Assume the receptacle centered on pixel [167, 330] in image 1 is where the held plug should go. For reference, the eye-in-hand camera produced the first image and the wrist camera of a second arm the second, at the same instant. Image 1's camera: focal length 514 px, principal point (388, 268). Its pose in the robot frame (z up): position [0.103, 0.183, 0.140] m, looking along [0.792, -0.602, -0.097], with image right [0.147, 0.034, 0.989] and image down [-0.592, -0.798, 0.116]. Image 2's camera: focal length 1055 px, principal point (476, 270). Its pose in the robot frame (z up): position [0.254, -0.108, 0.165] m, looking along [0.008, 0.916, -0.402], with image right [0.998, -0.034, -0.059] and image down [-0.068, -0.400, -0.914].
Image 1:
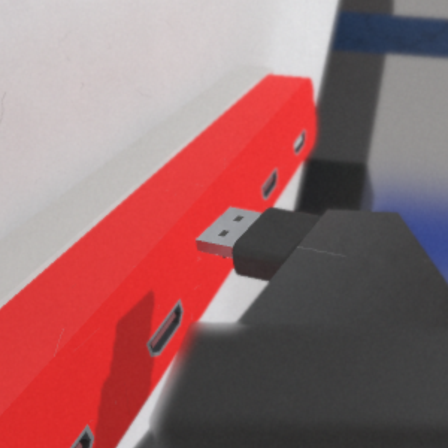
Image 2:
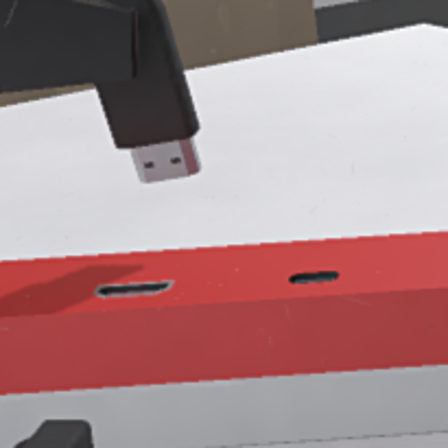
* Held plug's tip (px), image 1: (214, 231)
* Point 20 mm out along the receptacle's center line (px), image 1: (246, 340)
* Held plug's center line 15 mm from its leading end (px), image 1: (279, 244)
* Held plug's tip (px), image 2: (170, 177)
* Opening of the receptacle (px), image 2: (132, 289)
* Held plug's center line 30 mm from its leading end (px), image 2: (130, 47)
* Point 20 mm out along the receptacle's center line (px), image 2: (113, 199)
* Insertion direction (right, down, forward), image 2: [0.06, 0.91, 0.40]
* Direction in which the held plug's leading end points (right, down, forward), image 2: [0.17, 0.89, 0.42]
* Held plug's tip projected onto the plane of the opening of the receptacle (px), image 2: (181, 238)
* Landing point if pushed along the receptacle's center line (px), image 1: (147, 223)
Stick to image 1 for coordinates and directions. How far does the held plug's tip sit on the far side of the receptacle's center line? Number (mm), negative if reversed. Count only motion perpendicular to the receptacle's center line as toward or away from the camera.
-15.3
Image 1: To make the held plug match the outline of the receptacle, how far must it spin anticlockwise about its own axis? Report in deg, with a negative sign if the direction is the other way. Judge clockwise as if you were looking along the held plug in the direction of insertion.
1
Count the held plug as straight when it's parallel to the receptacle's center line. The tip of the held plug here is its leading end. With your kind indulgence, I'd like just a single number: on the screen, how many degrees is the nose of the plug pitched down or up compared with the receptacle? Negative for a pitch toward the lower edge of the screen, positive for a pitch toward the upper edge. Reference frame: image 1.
+5°
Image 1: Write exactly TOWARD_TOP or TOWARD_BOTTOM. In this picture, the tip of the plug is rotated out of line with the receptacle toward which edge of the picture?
TOWARD_TOP
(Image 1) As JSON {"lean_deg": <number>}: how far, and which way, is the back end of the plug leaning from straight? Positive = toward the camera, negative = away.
{"lean_deg": 4}
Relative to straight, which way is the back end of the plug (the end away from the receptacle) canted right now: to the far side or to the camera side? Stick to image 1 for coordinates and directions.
Camera side
